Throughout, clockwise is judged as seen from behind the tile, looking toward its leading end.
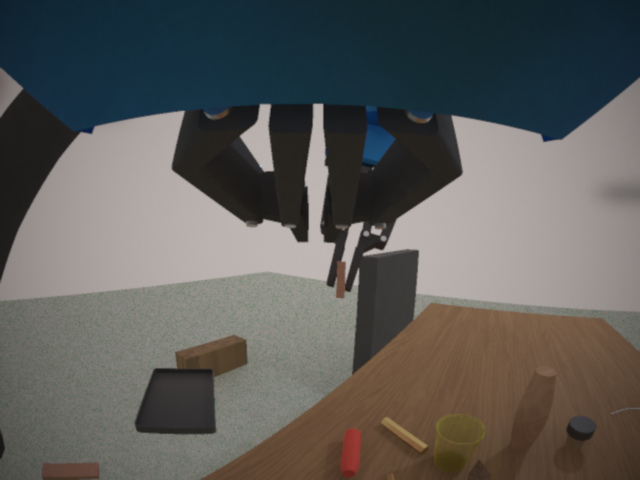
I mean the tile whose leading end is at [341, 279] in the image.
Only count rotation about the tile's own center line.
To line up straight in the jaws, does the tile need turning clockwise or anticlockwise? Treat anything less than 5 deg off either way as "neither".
anticlockwise
